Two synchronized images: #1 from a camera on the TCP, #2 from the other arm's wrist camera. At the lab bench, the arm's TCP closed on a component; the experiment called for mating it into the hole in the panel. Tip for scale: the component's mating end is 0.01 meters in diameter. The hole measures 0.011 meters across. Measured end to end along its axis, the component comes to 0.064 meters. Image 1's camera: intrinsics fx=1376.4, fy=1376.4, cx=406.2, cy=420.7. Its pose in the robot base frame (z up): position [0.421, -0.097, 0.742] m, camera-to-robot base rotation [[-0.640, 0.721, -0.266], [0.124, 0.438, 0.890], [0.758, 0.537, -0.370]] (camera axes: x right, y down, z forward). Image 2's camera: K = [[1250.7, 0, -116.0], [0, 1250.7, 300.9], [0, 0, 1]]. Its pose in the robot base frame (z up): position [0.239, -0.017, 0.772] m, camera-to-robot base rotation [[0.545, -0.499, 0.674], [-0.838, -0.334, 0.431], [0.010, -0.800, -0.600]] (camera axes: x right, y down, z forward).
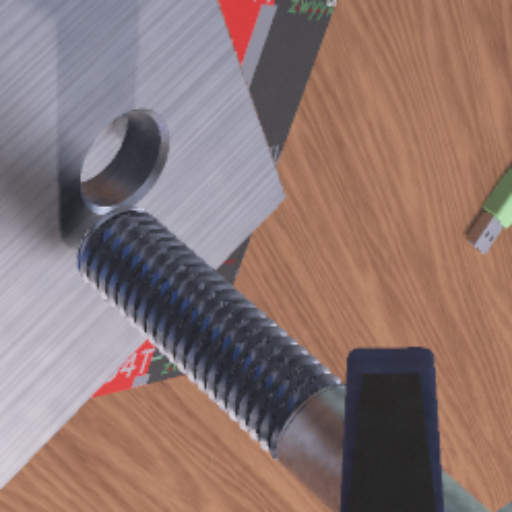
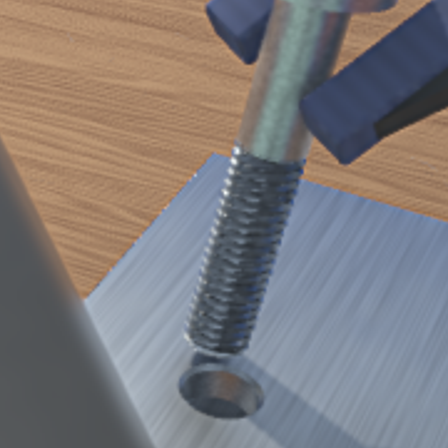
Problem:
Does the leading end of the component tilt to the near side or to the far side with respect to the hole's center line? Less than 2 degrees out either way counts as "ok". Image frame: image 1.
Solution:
far side
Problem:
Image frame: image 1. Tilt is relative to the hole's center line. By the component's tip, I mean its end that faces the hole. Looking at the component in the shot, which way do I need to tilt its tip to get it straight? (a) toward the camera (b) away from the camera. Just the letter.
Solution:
a
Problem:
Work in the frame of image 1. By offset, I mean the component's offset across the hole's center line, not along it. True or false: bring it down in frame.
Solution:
False
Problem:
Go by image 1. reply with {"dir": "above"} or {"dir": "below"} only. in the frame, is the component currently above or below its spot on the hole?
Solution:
{"dir": "below"}
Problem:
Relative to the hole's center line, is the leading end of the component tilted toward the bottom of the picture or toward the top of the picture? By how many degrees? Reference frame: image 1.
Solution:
5 degrees up
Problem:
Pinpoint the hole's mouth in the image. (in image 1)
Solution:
(126, 162)
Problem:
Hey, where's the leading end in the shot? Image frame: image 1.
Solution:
(113, 244)
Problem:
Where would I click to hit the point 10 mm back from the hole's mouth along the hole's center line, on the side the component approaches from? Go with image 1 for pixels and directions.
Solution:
(193, 209)
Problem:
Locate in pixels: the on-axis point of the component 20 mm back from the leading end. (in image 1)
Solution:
(234, 352)
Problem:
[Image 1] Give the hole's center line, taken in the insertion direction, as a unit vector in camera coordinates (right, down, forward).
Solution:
[-0.76, -0.54, 0.37]
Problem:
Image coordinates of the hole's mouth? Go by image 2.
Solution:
(221, 390)
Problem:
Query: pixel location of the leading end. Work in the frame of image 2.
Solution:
(215, 340)
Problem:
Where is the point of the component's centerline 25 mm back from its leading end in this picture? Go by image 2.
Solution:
(258, 192)
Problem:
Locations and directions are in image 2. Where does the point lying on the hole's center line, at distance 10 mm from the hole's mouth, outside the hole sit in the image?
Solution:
(233, 337)
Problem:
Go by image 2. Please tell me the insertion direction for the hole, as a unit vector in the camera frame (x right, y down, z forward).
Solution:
[-0.01, 0.80, 0.60]
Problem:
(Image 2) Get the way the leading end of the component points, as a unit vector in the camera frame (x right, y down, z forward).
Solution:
[-0.10, 0.83, 0.54]
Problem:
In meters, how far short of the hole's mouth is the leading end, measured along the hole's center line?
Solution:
0.0032 m
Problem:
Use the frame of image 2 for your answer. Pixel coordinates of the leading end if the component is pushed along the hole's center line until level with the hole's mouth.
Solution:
(211, 356)
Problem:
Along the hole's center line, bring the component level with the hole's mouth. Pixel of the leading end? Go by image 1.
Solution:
(93, 229)
